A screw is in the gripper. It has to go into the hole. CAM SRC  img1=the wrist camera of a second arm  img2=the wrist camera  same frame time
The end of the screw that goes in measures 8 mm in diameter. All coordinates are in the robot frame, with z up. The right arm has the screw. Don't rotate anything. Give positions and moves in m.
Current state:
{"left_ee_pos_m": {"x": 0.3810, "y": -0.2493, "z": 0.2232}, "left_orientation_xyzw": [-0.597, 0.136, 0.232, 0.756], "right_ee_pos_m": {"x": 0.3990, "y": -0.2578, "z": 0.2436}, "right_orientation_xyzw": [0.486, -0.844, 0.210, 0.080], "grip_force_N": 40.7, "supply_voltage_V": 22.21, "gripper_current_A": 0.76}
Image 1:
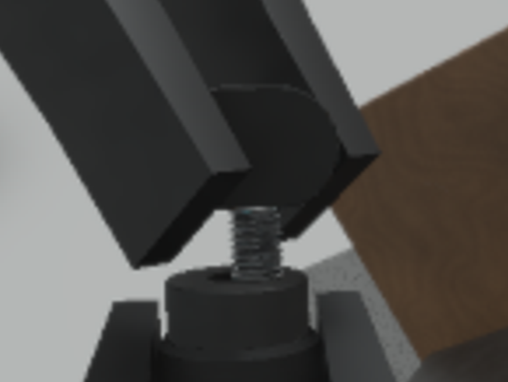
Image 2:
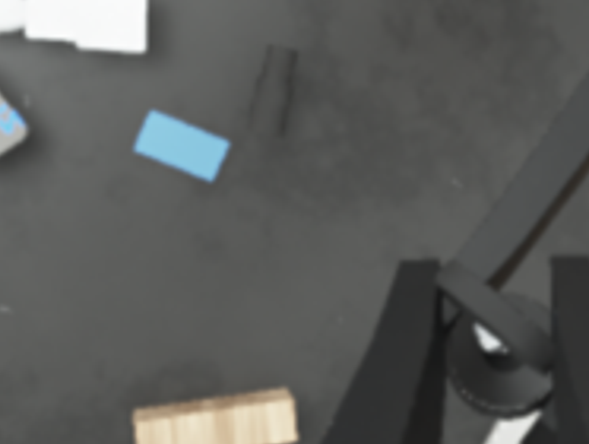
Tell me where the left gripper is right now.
{"x": 0.3810, "y": -0.2493, "z": 0.2232}
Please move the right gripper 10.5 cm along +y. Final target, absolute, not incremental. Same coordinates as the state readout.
{"x": 0.3990, "y": -0.1528, "z": 0.2436}
